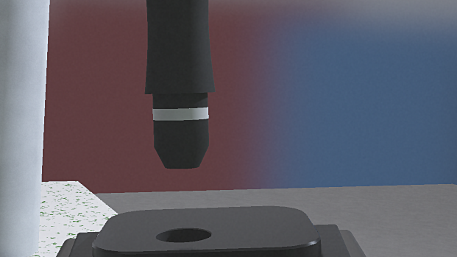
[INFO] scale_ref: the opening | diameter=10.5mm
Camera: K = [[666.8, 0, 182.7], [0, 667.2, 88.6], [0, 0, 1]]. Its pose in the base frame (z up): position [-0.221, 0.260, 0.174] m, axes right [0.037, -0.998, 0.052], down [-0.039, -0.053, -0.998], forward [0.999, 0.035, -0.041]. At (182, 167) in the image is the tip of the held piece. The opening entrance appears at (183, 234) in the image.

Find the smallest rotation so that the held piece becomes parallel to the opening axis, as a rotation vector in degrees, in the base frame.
[-1, -2, 0]
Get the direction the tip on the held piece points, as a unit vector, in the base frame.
[-0.04, -0.08, -1.00]
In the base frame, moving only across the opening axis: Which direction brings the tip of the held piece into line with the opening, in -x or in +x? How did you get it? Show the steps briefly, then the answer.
Move right ≈ -0.3 mm, along [0.05, -0.99, 0.09]
Move away from the camera ≈ 1.4 mm, along [1.00, 0.05, -0.01]
x: -0.3 × 0.05 + 1.4 × 1.0 = 1.4 mm
Answer: +x
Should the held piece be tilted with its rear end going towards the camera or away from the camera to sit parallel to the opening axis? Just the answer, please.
Towards
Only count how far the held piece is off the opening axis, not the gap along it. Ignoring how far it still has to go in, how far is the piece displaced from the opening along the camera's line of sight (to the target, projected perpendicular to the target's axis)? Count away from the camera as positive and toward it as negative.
-1.4 mm
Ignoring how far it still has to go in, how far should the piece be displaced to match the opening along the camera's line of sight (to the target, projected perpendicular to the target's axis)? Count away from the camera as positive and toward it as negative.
+1.4 mm
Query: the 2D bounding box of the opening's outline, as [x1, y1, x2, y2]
[155, 228, 211, 242]
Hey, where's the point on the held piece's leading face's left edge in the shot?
(164, 167)
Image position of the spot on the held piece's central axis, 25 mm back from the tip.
(178, 32)
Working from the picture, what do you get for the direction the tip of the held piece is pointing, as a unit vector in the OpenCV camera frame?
[0.03, 1.00, 0.00]
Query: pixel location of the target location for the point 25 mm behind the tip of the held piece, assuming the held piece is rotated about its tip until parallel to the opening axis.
(176, 32)
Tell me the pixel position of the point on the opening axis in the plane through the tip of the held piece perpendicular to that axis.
(180, 165)
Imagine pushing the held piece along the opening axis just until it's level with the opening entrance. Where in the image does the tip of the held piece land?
(185, 236)
